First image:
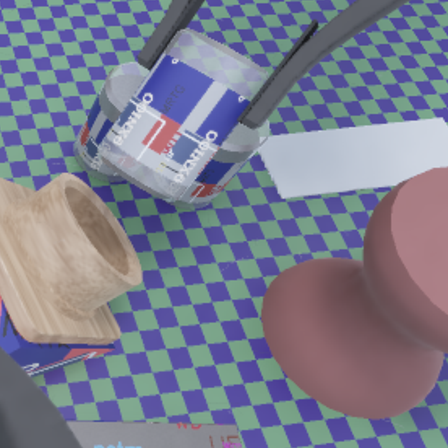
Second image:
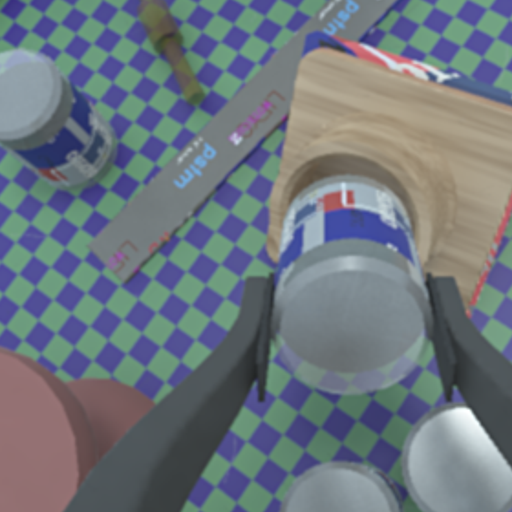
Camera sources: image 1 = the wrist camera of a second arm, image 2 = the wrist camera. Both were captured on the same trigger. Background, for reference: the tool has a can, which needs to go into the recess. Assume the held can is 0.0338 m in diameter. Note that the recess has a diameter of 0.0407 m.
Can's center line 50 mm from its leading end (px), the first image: (225, 52)
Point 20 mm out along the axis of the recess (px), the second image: (322, 252)

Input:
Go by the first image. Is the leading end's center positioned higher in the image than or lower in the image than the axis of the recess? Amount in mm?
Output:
Higher, 8.5 mm

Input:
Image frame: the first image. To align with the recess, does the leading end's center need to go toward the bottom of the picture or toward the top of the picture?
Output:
Down
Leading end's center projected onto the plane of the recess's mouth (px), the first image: (84, 211)

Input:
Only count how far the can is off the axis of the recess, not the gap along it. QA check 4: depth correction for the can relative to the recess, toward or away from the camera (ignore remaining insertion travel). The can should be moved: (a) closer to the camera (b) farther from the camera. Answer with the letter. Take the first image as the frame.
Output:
b
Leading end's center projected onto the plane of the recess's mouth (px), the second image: (371, 204)
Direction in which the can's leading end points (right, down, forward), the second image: [0.00, -0.49, 0.87]
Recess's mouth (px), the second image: (347, 225)
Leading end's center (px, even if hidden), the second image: (346, 232)
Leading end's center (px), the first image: (134, 178)
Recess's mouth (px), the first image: (101, 227)
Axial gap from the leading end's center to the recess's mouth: 21.8 mm
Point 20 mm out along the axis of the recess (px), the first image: (147, 198)

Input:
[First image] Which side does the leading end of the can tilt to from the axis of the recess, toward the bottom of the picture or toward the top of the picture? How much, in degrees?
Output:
Down, 21°

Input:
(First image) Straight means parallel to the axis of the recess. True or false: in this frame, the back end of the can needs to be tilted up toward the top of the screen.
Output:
False
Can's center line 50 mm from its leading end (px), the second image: (352, 332)

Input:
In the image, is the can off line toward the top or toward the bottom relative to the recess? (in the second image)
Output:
Toward the top

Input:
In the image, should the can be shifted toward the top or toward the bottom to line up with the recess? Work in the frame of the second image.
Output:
Toward the bottom
